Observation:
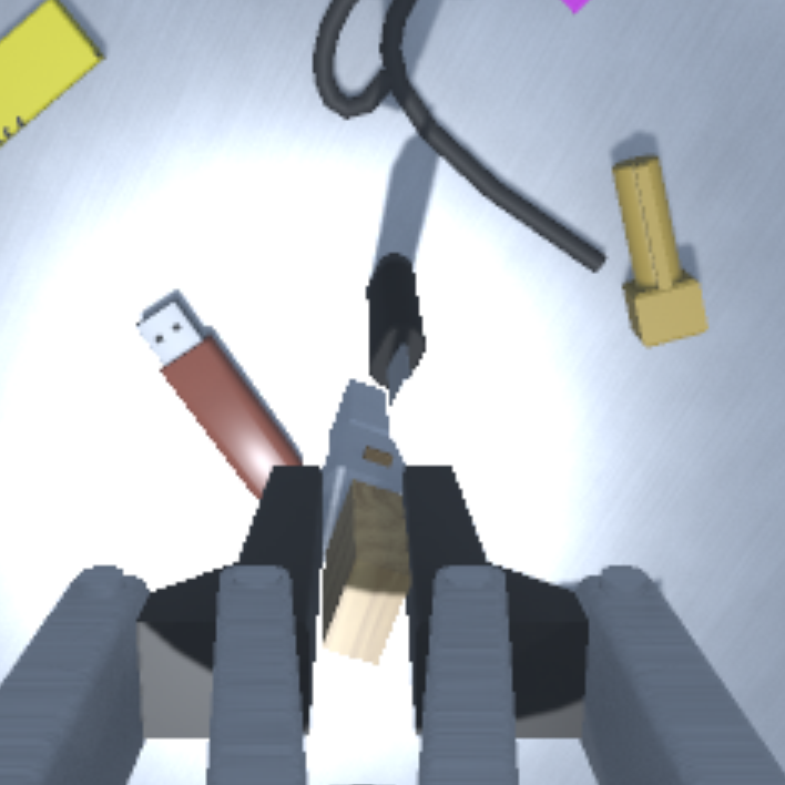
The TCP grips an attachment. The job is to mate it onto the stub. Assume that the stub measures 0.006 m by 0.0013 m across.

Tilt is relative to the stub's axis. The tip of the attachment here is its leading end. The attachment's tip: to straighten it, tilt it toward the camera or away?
Toward, by 1.9°.
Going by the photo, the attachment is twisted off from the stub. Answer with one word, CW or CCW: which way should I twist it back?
CW
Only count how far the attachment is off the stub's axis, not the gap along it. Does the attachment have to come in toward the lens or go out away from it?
out
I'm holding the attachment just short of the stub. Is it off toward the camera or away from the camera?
It's off toward the camera.
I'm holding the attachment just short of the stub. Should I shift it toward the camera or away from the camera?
I should shift it away from the camera.
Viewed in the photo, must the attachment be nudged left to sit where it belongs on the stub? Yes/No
No
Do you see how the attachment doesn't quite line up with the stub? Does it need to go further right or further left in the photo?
It needs to go further right.
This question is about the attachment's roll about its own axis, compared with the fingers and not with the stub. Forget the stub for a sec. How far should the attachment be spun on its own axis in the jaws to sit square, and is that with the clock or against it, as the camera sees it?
19.6 degrees against the clock
